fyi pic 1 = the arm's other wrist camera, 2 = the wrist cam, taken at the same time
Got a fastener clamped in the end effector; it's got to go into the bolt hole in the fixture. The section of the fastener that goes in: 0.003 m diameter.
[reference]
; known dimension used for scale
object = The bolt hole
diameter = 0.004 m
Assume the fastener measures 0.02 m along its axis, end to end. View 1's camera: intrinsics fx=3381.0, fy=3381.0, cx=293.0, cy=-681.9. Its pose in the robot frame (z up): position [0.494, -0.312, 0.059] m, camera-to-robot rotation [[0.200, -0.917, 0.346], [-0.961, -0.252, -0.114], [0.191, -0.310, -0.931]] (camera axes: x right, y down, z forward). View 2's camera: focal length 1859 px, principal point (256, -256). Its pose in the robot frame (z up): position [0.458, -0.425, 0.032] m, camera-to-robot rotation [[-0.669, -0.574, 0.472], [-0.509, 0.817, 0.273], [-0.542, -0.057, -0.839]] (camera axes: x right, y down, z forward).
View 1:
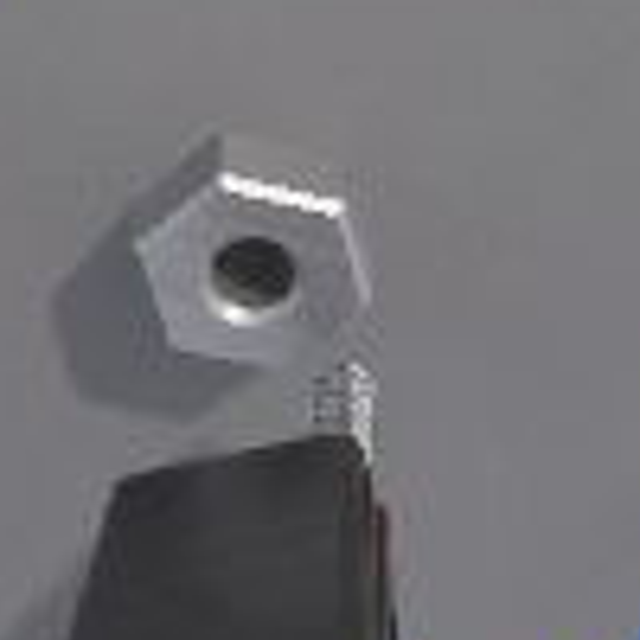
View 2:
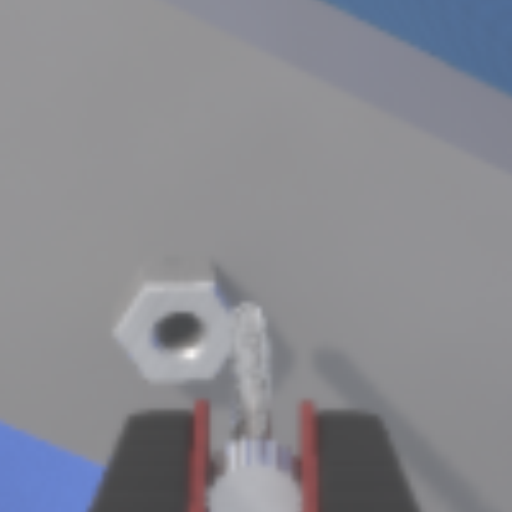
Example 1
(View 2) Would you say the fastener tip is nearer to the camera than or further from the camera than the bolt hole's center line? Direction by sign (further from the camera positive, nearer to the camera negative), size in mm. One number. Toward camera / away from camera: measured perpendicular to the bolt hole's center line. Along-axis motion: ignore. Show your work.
View 2: tip at (248, 317), bolt hole at (180, 335)
View 1: tip at (345, 388), bolt hole at (252, 280)
Let g be the gap along the axis, d the offset away from view 2's camera, and s the offset to the right in view 2
s ≈ 5.8 mm
In view 2 it looks -1.3 mm out along the axis: 0.61 g + 0.79 d - 0.02 s = -1.3
In view 1 it looks 4.3 mm across the axis (right is positive): -0.96 d + 0.29 s = 4.3
Solving: g = 1.6 mm, d = -2.7 mm
Final answer: -2.7
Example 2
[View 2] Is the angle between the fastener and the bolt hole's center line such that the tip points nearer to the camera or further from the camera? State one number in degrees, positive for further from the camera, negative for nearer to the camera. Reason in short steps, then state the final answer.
If it were straight, the fastener would be seen about 37° from end-on
It's seen about 41° from end-on
Its rear end leans 41 - 37 = 4° further from the camera, so its tip points nearer to the camera
Final answer: -4
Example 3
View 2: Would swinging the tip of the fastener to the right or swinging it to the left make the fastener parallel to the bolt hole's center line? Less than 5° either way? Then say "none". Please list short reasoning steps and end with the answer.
Tip at (248, 317)
10 mm back along its center line: (251, 405)
If it were straight, that would be at (254, 398)
The difference has a component of 3.1 px to the left
At about 12.84 px/mm, that's 3.1 / 12.84 = 0.2 mm
Its rear end leans asin(0.2 / 10) = 1° that way, so its tip points to the right
Final answer: none
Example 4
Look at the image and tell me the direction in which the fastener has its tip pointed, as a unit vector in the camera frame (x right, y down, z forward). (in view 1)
[0.06, -0.38, 0.92]
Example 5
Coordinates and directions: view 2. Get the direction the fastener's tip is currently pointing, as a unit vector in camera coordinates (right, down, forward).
[-0.03, -0.40, 0.92]
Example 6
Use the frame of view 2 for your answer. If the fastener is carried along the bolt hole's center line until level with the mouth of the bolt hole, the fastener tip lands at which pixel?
(247, 305)
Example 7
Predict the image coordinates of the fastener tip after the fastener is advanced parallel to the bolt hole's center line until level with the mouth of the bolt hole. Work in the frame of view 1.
(344, 364)
